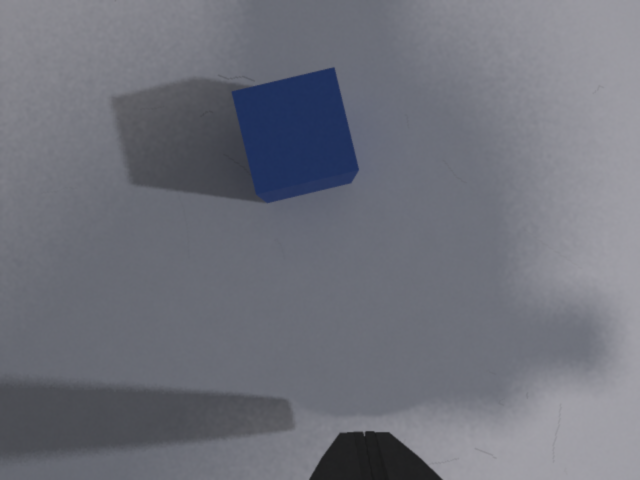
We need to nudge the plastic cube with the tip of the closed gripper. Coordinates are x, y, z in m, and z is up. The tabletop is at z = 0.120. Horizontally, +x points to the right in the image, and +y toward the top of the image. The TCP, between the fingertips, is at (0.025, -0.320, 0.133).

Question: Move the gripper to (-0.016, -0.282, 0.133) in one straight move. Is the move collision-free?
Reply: Yes
